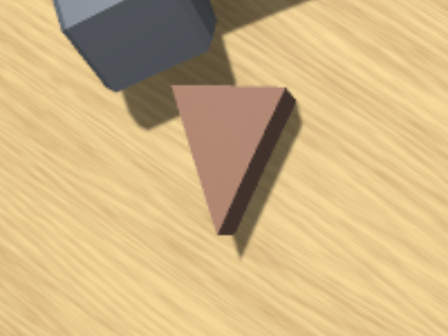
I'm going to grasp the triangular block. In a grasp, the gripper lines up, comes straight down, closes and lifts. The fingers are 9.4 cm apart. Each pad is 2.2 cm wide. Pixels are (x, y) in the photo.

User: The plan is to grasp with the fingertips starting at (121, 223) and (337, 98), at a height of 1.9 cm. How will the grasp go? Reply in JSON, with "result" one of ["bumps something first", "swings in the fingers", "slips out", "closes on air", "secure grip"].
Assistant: {"result": "secure grip"}
